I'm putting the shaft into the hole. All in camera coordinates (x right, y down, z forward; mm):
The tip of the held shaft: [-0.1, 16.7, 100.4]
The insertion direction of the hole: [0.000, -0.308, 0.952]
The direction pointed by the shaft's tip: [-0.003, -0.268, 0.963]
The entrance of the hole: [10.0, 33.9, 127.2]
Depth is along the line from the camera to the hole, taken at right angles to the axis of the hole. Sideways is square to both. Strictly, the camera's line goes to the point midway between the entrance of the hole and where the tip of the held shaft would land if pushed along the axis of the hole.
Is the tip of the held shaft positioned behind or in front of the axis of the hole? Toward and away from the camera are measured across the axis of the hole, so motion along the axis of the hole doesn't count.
In front

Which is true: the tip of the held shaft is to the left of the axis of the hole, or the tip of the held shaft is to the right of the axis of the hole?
Left

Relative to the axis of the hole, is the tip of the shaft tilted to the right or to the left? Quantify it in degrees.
0°

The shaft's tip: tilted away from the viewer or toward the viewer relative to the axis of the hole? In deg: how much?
Away, 2°
